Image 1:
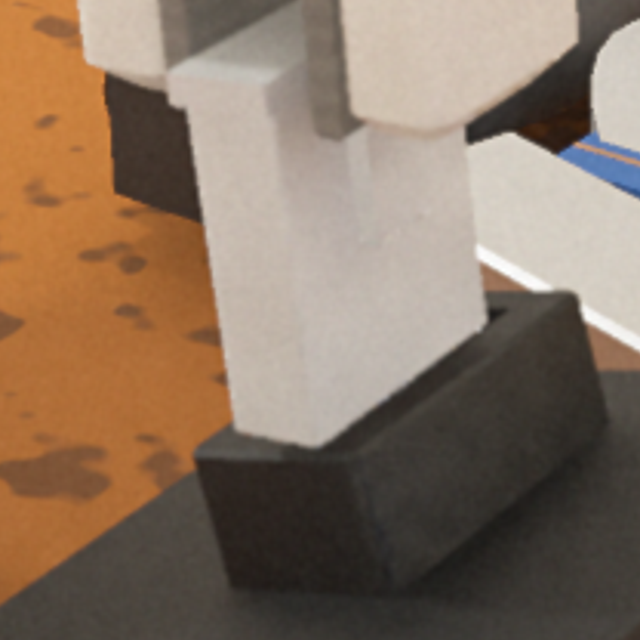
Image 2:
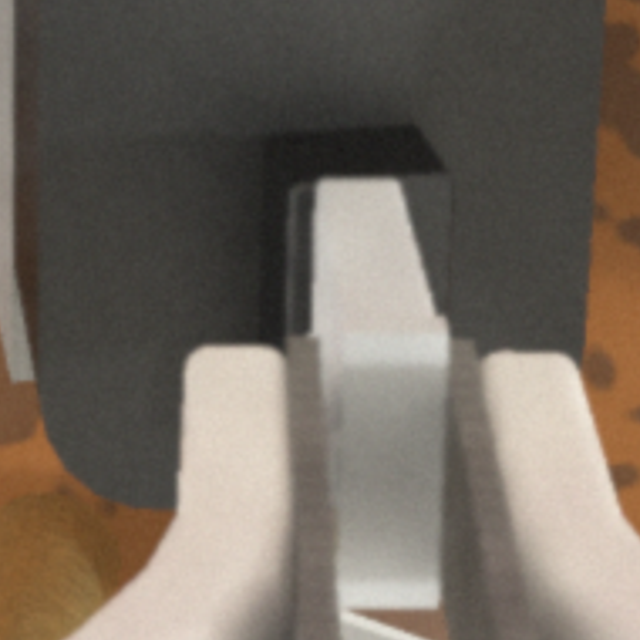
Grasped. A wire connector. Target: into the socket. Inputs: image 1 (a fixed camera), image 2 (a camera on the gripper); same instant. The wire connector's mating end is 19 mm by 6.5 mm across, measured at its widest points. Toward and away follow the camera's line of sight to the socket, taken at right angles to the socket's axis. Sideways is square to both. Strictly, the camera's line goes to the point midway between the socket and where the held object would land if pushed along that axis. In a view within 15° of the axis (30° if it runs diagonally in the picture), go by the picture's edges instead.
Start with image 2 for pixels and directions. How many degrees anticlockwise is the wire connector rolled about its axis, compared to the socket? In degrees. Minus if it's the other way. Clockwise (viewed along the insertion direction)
0
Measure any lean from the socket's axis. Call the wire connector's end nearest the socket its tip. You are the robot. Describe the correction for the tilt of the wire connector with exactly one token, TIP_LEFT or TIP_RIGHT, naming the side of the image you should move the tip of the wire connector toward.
TIP_LEFT
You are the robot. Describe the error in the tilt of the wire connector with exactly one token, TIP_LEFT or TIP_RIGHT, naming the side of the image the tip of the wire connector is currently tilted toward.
TIP_RIGHT
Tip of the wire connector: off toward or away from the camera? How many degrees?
Away, 4°
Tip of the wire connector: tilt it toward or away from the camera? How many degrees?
Toward, 4°
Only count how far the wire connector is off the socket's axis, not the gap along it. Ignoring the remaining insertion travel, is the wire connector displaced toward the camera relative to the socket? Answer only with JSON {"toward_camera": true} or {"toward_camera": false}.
{"toward_camera": true}
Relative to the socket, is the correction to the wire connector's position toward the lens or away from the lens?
Away from the lens
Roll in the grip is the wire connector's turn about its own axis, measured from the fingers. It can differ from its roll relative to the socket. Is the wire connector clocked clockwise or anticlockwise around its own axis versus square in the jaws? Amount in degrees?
0°
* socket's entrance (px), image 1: [389, 366]
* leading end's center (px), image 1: [364, 377]
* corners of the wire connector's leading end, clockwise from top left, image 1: [232, 433], [407, 309], [490, 324], [318, 451]
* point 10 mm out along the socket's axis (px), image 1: [350, 220]
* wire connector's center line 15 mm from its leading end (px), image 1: [335, 154]
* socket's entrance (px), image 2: [369, 331]
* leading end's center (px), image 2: [354, 290]
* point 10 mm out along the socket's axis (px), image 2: [405, 402]
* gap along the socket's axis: 1 mm
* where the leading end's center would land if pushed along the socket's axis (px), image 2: [350, 282]
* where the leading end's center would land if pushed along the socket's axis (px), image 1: [369, 396]
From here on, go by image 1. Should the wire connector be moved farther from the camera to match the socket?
Yes
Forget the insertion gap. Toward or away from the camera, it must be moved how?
Away from the camera
